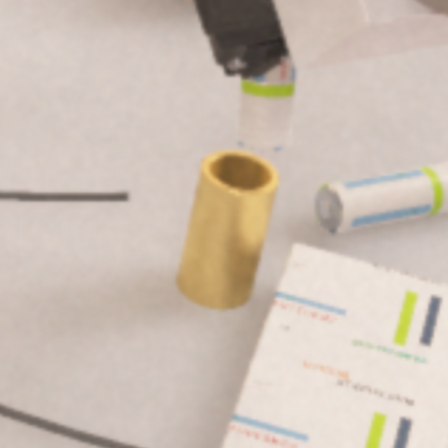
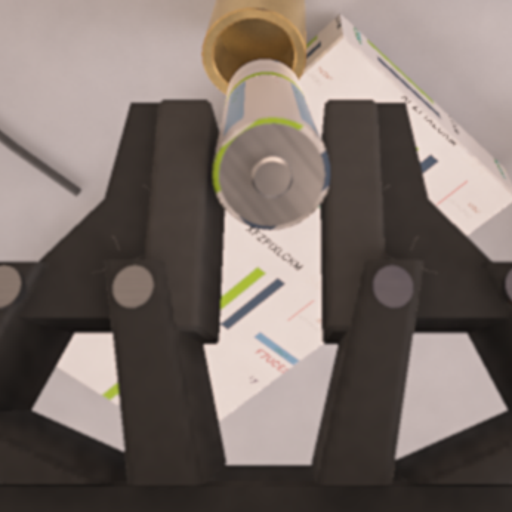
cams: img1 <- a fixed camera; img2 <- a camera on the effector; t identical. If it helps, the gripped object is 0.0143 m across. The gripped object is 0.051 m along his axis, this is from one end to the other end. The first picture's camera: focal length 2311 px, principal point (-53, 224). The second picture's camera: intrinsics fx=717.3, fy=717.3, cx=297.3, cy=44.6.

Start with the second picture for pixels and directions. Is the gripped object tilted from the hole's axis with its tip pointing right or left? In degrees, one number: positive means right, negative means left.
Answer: -2
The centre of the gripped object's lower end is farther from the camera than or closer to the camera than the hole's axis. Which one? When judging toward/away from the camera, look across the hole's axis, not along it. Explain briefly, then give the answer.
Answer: The second picture: tip at (264, 96), hole at (254, 57)
The first picture: tip at (262, 144), hole at (240, 171)
Let g be the gap along the axis, d the offset away from the second picture's camera, and s the offset to the right in the second picture
s ≈ 2.9 mm
In the second picture it looks 7.1 mm out along the axis: 0.42 g + 0.91 d - 0.02 s = 7.1
In the first picture it looks 8.2 mm out along the axis: 0.85 g - 0.45 d + 0.29 s = 8.2
Solving: g = 10.3 mm, d = 3.1 mm
So: Farther
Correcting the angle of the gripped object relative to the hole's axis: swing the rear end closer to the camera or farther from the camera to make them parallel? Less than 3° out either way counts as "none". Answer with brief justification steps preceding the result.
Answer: Tip at (264, 96)
50 mm back along its center line: (272, 175)
If it were straight, that would be at (248, 281)
The difference has a component of 96.1 px closer to the camera
At about 6.54 px/mm, that's 96.1 / 6.54 = 14.7 mm
Its rear end leans asin(14.7 / 50) = 17° that way, so its tip points farther from the camera
So: Farther
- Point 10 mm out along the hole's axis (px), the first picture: (247, 140)
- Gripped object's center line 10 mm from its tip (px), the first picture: (266, 107)
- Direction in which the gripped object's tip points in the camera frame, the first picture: [-0.04, 0.95, 0.32]
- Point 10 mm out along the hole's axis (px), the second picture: (251, 79)
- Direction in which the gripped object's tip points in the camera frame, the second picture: [-0.06, -0.12, 0.99]
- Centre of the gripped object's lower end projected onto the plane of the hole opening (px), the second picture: (266, 72)
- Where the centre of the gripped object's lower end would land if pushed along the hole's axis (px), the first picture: (255, 176)
